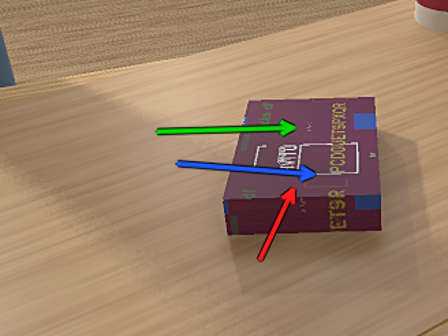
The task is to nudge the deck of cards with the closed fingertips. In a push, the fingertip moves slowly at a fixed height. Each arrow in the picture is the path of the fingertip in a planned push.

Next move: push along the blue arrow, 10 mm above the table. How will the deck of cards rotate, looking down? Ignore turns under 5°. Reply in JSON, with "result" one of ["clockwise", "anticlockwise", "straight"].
{"result": "anticlockwise"}
